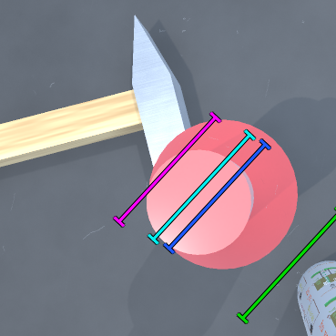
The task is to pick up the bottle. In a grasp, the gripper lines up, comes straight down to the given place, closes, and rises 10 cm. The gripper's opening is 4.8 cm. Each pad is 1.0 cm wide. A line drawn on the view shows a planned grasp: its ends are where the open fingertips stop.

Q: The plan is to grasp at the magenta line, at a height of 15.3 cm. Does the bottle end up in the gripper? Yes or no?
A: No
